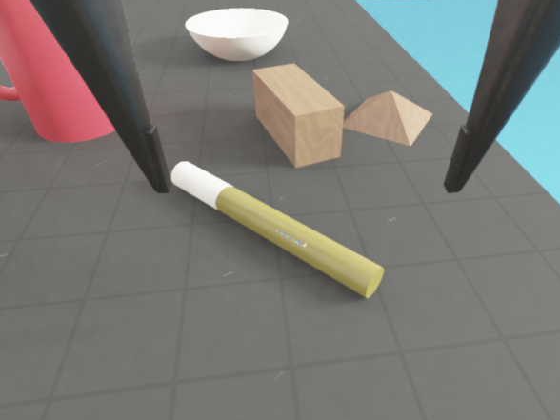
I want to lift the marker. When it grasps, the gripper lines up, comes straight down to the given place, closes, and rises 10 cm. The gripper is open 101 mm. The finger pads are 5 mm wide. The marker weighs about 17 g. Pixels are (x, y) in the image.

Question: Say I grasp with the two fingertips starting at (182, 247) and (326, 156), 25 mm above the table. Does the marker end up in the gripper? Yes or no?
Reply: No
